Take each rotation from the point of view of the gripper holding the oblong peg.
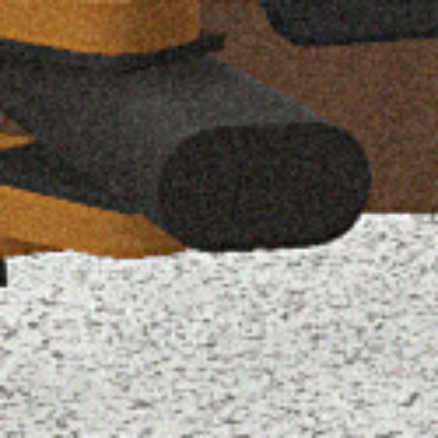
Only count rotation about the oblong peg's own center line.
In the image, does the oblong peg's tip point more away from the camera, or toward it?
toward

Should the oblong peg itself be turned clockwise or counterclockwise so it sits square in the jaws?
clockwise
